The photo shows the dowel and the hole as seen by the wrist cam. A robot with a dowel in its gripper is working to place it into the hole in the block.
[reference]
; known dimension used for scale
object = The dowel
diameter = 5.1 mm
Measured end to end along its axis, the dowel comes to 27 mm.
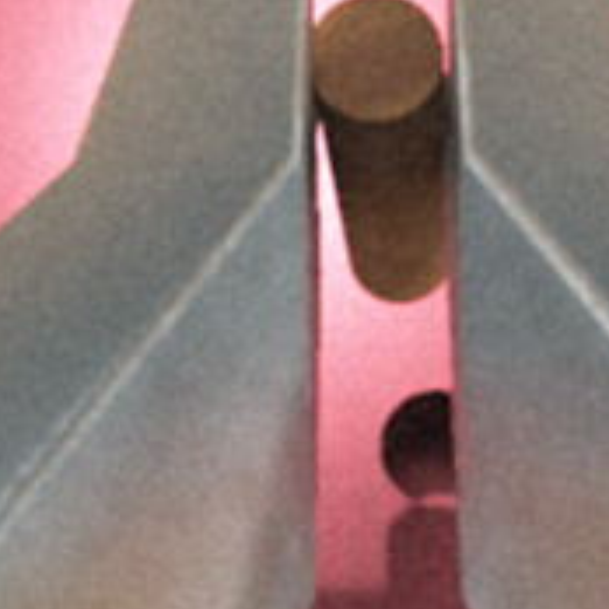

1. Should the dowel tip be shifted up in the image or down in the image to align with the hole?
Down

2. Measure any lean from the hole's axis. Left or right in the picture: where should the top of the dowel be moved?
Right

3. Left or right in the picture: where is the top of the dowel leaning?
Left

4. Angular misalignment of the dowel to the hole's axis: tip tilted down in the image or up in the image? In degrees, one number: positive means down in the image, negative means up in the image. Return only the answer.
0.2

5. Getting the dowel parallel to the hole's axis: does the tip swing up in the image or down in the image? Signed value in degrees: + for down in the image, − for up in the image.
-0.2

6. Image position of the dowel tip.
(400, 252)

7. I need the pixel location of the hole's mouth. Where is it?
(437, 447)

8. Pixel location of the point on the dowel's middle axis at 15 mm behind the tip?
(388, 156)

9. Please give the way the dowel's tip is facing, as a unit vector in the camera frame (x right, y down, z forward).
[0.07, 0.37, 0.92]

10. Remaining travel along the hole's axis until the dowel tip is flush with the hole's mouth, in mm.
Can't tell exactly from nearly end-on: roughly 22 to 37 mm. A side view would help.

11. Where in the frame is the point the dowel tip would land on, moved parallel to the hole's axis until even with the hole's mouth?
(399, 377)

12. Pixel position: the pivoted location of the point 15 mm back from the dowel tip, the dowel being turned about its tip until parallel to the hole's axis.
(401, 157)
